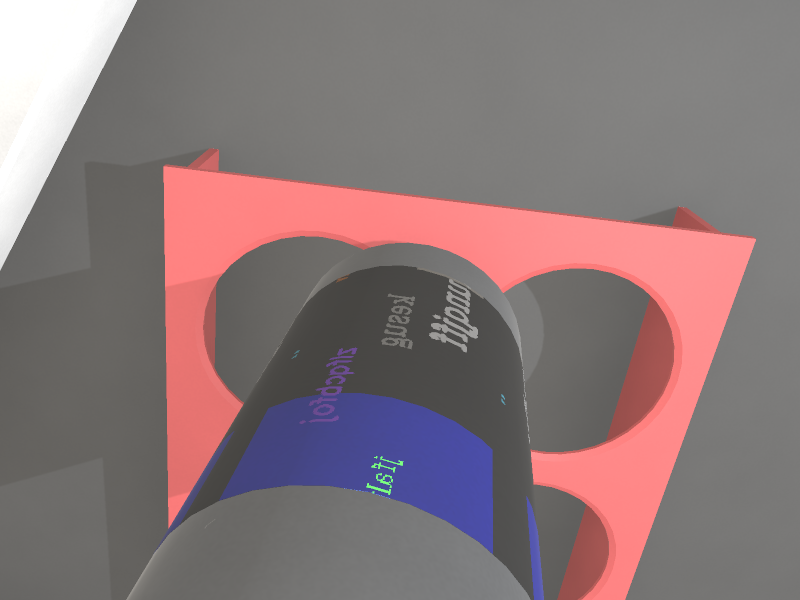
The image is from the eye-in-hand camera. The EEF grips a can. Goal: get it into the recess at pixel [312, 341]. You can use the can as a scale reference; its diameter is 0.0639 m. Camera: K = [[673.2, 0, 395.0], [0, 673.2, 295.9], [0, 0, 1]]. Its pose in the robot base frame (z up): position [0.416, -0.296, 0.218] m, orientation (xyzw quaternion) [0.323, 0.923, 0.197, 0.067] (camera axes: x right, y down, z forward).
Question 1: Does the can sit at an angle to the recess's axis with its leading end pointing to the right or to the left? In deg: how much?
right, 7°

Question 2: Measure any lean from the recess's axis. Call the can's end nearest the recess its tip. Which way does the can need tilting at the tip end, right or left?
Left

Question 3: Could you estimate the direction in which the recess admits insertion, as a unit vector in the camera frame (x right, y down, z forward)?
[0.00, -0.41, 0.91]

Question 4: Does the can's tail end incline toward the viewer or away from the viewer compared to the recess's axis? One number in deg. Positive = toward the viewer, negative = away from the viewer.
-1

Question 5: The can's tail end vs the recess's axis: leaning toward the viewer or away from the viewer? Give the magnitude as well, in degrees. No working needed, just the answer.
away, 1°

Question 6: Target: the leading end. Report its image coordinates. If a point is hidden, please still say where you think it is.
(408, 344)

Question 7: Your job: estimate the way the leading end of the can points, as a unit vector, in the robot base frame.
[-0.10, 0.08, -0.99]

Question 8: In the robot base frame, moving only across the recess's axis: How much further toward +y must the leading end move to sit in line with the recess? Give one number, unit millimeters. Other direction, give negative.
-17.0

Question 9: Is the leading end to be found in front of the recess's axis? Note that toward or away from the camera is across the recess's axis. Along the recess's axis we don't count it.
yes

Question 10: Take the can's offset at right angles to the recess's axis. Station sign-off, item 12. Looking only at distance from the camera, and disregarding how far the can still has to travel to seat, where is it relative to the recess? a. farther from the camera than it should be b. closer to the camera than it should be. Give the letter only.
b

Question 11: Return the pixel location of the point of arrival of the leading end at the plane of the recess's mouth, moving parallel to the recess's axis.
(408, 337)

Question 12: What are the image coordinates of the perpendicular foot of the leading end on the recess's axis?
(310, 347)

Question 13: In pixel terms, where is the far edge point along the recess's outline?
(306, 431)

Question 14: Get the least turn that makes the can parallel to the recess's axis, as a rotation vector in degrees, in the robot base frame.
[-5, -6, 0]

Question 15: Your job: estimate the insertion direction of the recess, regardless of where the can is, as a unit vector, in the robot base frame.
[0.00, 0.00, -1.00]

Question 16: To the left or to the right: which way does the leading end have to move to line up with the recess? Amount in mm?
left, 28.3 mm

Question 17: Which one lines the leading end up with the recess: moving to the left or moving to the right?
left

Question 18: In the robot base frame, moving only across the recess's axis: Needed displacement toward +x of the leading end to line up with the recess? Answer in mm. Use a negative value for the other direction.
23.0

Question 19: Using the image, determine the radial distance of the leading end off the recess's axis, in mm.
28.6 mm
